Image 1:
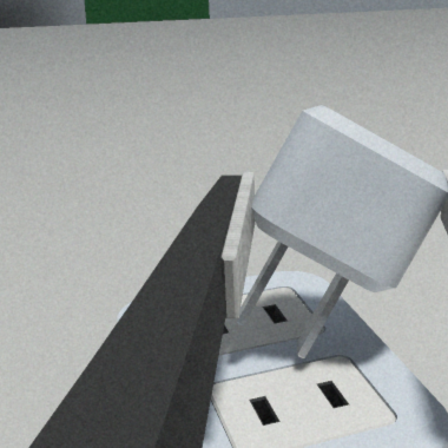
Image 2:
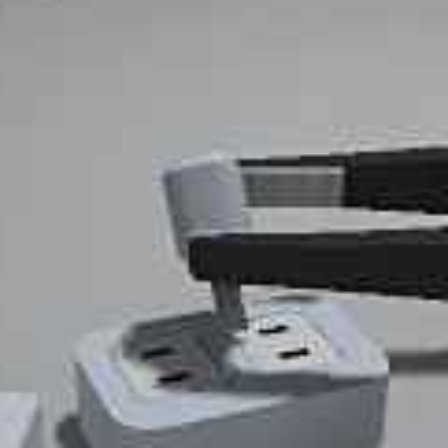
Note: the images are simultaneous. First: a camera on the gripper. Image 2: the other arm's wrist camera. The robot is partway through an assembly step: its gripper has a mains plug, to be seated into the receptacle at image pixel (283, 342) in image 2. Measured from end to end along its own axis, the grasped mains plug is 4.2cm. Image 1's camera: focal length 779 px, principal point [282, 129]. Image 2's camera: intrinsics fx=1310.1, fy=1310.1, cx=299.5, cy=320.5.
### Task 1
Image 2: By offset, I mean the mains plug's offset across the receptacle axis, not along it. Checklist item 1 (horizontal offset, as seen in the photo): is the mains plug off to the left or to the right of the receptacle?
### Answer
Left
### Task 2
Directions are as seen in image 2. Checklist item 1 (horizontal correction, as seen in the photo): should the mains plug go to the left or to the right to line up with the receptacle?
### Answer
Right
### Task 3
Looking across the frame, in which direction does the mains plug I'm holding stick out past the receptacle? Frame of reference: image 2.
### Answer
To the left.
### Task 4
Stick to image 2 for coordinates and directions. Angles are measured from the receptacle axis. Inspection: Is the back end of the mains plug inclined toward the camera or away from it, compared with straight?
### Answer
The back end is inclined 30.6° away from the camera.
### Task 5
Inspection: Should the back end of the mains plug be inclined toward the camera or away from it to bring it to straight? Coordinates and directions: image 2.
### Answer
The back end should be inclined 30.6° toward the camera.
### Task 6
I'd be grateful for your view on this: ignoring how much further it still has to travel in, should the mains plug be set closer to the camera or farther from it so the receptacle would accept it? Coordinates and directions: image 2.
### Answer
farther
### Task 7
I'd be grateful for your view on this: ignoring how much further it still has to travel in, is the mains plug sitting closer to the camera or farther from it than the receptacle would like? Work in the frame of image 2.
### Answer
closer
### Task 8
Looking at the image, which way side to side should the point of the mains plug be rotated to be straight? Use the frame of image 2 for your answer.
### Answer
Left
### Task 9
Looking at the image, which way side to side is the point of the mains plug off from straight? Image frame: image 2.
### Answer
Right
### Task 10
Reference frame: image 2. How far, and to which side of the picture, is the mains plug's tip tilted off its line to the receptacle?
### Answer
13.1° to the right
